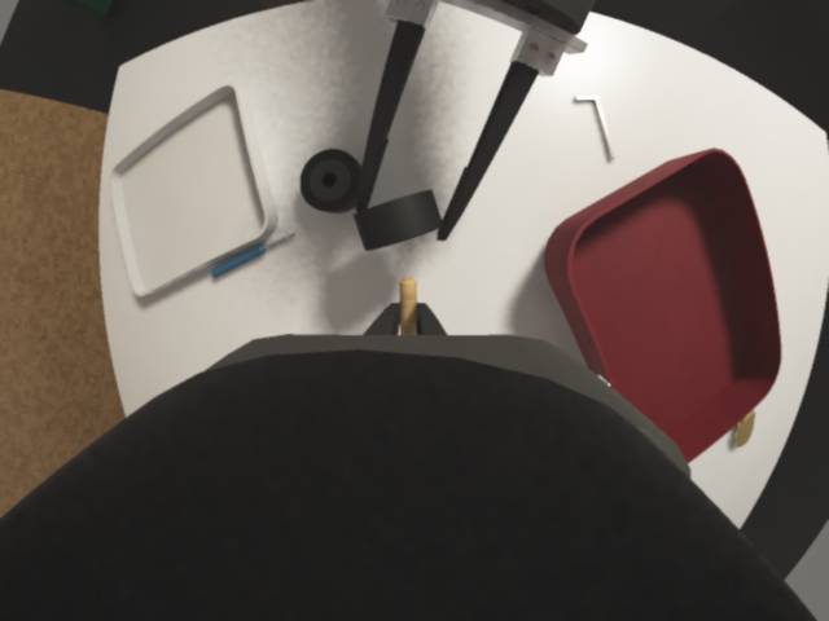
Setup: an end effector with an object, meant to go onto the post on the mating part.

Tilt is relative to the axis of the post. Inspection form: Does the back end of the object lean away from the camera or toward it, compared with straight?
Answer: The back end leans 2° away from the camera.

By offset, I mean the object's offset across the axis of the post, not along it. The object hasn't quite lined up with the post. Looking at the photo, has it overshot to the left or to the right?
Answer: It has overshot to the left.

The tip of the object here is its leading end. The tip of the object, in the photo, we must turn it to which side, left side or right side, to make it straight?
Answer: left
